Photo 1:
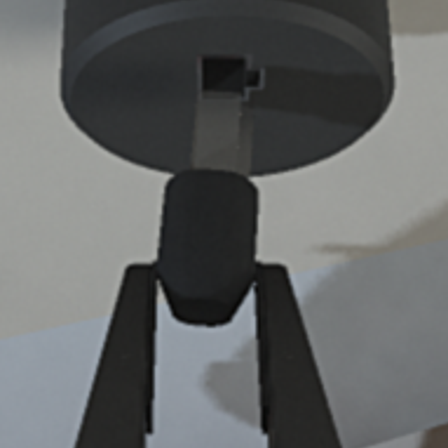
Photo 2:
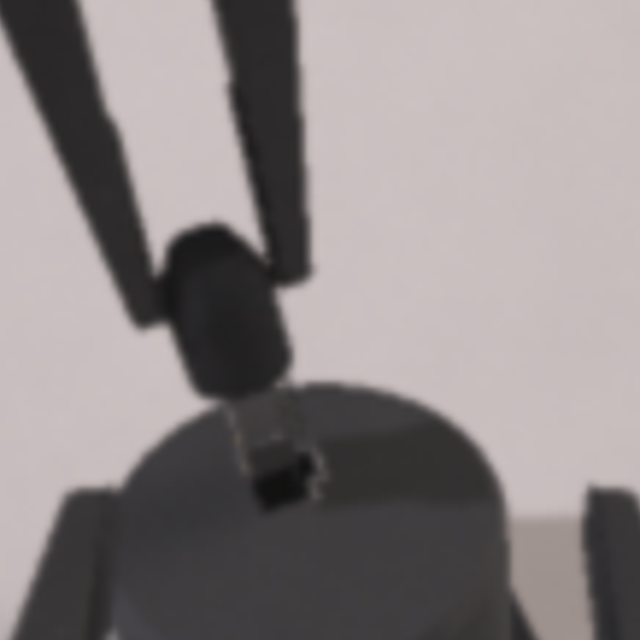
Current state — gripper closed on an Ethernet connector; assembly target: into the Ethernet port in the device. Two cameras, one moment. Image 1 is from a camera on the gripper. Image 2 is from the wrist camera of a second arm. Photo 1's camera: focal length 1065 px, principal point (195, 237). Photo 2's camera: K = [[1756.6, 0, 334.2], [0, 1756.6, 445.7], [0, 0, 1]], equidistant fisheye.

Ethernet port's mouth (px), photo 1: (223, 78)
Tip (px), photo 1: (218, 112)
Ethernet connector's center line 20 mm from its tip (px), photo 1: (209, 224)
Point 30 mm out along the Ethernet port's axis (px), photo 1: (226, 253)
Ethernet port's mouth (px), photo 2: (276, 473)
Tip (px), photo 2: (265, 445)
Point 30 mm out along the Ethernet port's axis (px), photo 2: (247, 314)
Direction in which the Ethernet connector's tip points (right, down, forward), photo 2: [0.20, 0.71, 0.67]
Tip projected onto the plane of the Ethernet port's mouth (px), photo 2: (271, 476)
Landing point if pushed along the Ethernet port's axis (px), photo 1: (218, 78)
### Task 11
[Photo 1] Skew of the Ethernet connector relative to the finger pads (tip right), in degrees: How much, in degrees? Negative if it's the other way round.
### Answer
5
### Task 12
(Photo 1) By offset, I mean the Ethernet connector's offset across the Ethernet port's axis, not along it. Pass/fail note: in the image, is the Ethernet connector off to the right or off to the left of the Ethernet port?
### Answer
Off to the left
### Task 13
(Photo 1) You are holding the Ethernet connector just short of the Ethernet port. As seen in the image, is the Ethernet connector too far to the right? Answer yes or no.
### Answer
No
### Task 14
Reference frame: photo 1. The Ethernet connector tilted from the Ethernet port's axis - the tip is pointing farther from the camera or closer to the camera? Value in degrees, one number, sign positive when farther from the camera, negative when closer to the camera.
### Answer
5
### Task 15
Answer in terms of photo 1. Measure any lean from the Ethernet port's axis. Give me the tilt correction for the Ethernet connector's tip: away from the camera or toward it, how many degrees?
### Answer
Toward the camera, 5°
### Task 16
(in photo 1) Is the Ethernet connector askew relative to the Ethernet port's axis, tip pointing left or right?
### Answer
Right
